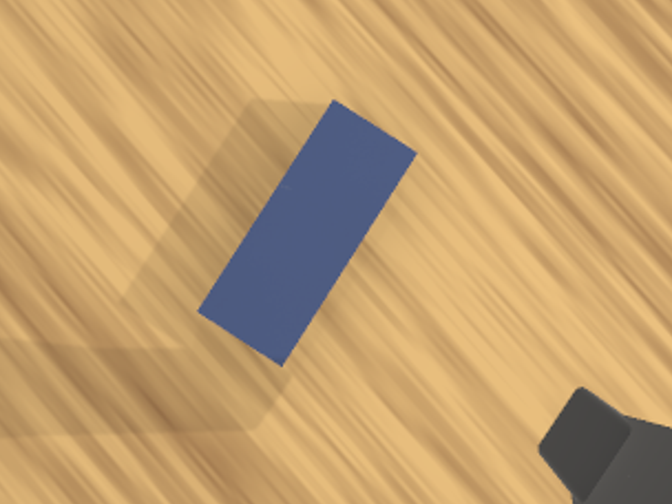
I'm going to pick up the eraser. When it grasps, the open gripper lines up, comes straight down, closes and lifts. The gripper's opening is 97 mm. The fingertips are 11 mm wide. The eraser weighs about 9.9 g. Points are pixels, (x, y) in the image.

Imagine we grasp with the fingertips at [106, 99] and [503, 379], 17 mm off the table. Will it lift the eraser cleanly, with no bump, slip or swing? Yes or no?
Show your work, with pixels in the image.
Way in: clear.
Between the pads: nothing. They close 6 mm short of it.
Answer: No
